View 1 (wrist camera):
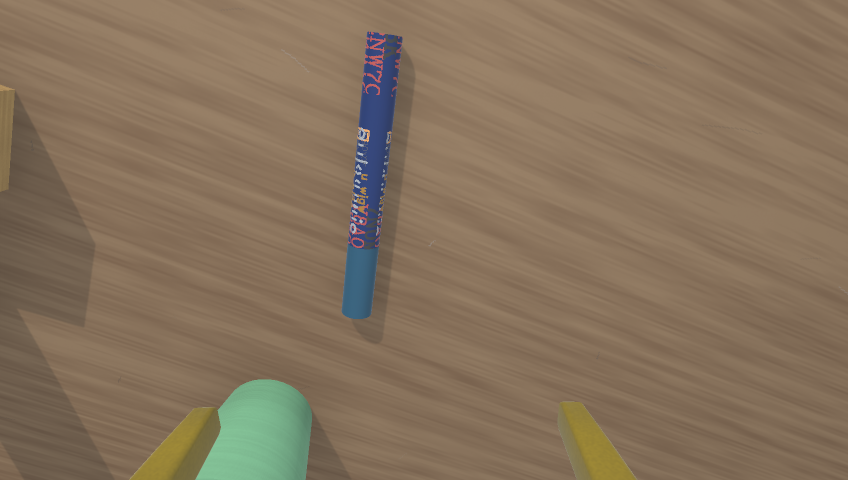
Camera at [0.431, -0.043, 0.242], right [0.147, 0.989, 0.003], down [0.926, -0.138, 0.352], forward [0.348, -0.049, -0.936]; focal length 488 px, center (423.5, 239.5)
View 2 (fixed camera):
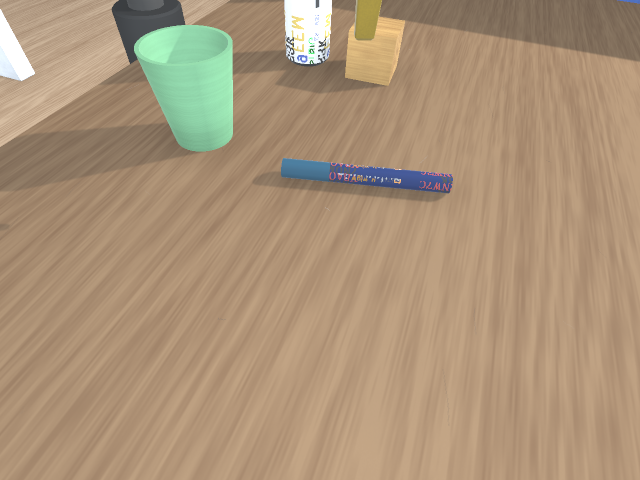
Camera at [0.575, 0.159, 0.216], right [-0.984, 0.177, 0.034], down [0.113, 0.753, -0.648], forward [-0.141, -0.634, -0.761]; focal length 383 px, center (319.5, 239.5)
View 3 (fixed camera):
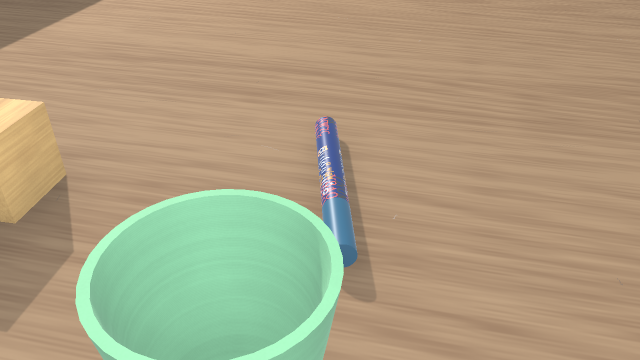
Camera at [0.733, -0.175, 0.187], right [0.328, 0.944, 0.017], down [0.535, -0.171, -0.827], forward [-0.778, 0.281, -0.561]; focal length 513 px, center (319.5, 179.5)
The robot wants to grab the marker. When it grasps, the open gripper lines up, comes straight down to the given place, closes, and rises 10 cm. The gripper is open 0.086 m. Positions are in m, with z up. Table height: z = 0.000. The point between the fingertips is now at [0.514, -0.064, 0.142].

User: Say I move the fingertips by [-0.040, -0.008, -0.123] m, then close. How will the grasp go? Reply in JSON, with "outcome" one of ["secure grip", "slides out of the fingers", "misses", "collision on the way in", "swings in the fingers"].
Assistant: {"outcome": "misses"}

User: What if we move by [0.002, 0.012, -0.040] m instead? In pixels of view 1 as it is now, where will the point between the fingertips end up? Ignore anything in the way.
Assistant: [434, 331]

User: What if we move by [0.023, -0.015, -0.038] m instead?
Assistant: [363, 397]
